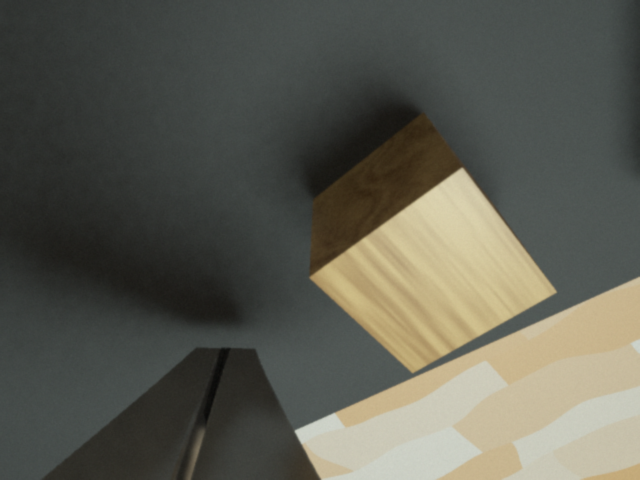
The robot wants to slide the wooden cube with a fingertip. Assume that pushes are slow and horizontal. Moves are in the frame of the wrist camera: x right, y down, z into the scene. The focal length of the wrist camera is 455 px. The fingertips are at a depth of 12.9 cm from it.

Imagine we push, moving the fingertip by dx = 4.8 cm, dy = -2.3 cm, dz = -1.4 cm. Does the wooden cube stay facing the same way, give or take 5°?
No.

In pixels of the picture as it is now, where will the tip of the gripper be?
(404, 279)

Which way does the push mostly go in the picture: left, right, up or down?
right

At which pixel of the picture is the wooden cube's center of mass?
(418, 239)

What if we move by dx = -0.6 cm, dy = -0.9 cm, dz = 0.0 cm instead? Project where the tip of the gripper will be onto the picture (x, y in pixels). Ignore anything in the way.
(207, 321)

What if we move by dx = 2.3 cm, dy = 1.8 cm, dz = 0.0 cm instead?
(308, 419)
